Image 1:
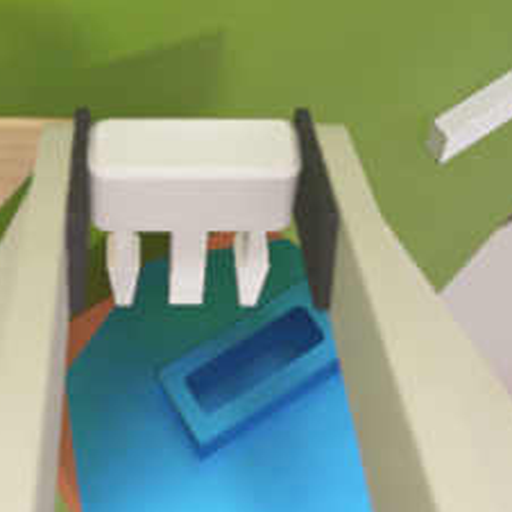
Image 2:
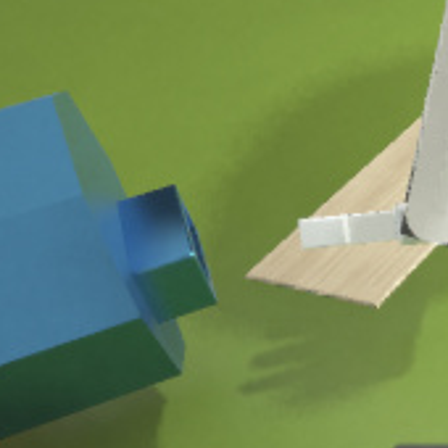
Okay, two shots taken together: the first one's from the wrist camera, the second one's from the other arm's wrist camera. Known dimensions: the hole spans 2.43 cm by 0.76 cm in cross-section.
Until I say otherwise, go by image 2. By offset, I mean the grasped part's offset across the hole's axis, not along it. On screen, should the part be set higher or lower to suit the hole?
higher

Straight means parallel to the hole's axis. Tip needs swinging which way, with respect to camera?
Toward the camera.

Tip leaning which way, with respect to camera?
Away from the camera.

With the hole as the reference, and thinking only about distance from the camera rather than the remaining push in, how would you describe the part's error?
Further from the camera than the target

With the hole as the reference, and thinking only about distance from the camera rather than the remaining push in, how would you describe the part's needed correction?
Closer to the camera

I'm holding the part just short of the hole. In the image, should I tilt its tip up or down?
Down
